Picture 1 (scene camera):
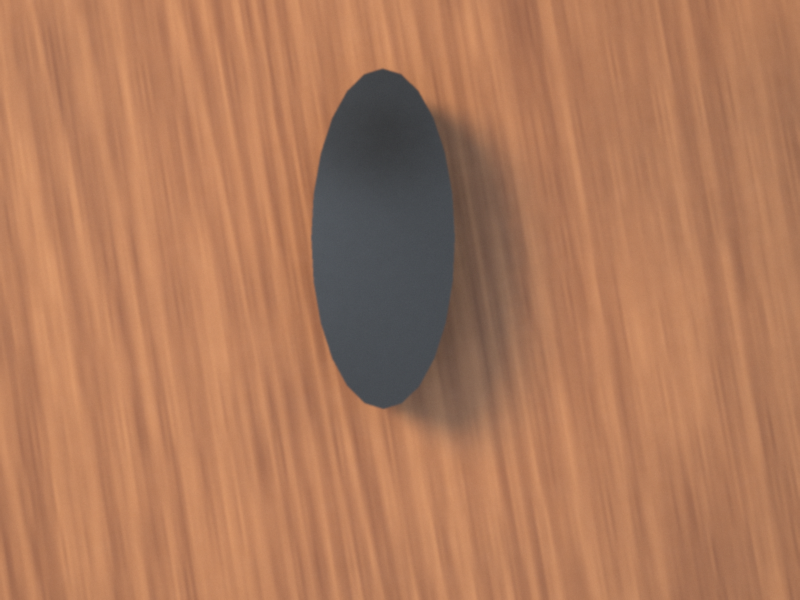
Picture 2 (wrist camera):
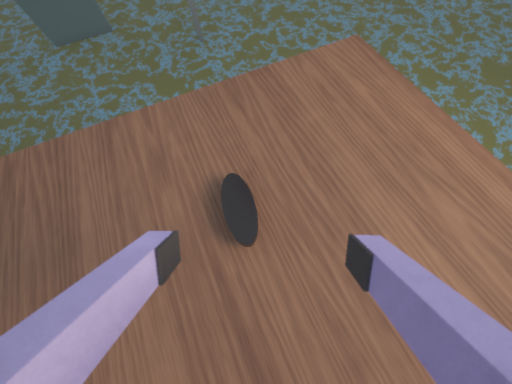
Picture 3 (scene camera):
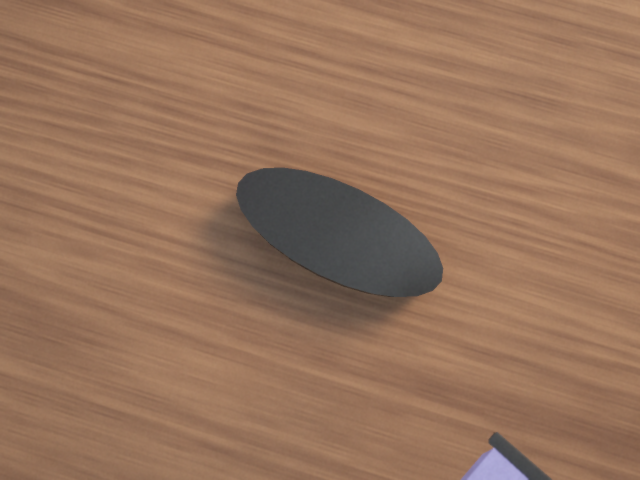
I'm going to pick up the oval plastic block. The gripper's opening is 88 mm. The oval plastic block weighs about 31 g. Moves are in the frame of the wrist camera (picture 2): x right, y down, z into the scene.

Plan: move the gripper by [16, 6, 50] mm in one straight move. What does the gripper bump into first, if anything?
Nothing
